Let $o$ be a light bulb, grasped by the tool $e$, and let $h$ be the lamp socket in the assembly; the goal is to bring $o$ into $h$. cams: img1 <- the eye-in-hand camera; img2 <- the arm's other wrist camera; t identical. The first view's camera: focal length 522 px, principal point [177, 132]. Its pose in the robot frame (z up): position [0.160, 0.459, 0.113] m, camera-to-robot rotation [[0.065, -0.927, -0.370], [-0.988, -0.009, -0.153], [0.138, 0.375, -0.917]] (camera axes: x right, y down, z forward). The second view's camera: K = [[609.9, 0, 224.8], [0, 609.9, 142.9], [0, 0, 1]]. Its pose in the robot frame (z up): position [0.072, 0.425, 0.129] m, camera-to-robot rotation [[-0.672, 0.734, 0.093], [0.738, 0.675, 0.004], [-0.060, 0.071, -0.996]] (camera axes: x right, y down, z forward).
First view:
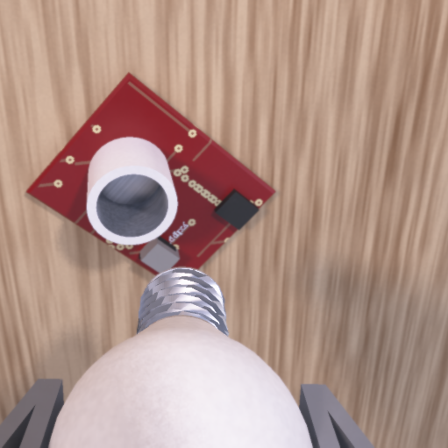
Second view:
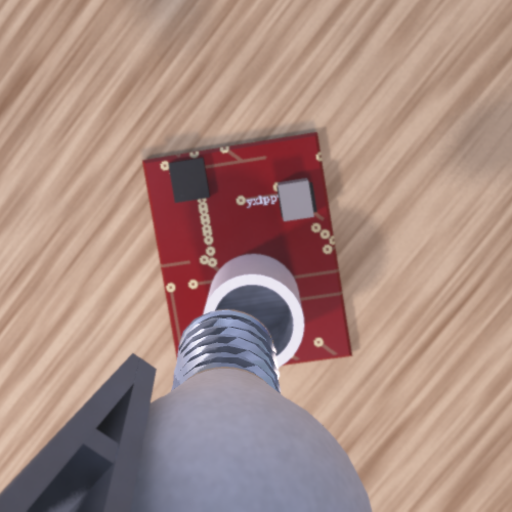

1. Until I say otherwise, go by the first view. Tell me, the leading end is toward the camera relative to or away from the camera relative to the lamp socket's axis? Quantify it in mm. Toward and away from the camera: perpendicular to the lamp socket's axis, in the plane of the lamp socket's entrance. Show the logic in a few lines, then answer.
The first view: leading end at [182, 302], lamp socket at [132, 206]
The second view: leading end at [226, 350], lamp socket at [253, 324]
Let g be the gap along the axis, d the offset away from the first view's camera, and s the offset to the right in the first view
s ≈ 6.1 mm
In the first view it looks 16.6 mm out along the axis: 0.5 g + 0.86 d - 0.05 s = 16.6
In the second view it looks 3.8 mm out along the axis: 0.35 g - 0.82 d - 0.46 s = 3.8
Solving: g = 27.5 mm, d = 3.7 mm
Final answer: Away, 3.7 mm
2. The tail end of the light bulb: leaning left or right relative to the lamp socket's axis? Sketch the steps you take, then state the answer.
Leading end at [182, 302]
20 mm back along its center line: [181, 392]
If it were straight, that would be at [205, 406]
The difference has a component of 21.3 px left
At about 7.77 px/mm, that's 21.3 / 7.77 = 2.7 mm
Its tail end leans asin(2.7 / 20) = 8° that way, so its leading end points right
Final answer: Left
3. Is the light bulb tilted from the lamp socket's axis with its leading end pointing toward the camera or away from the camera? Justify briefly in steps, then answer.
Leading end at [182, 302]
20 mm back along its center line: [181, 392]
If it were straight, that would be at [205, 406]
The difference has a component of 15.8 px toward the camera
At about 5.59 px/mm, that's 15.8 / 5.59 = 2.8 mm
Its tail end leans asin(2.8 / 20) = 8° that way, so its leading end points away from the camera
Final answer: Away
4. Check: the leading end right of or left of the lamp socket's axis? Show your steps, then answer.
Leading end at [182, 302], lamp socket at [132, 206]
Gap along the axis ≈ 27.2 mm
Pushed straight in, it lands at [163, 216]
Its miss has a component of 29.2 px right
Scale that way ≈ 4.76 px/mm
Offset = 29.2 / 4.76 = 6.1 mm
Final answer: Right
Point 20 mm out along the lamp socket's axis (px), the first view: [139, 264]
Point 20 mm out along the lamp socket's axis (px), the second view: [251, 371]
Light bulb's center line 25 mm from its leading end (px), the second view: [223, 494]
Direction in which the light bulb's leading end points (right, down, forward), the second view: [0.02, -0.26, 0.97]
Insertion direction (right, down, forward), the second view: [0.06, -0.07, 1.00]
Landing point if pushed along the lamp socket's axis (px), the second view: [235, 290]
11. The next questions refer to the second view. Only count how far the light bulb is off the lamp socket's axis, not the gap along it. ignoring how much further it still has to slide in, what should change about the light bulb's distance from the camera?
make it farther
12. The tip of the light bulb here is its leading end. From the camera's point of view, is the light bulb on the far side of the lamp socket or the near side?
The near side
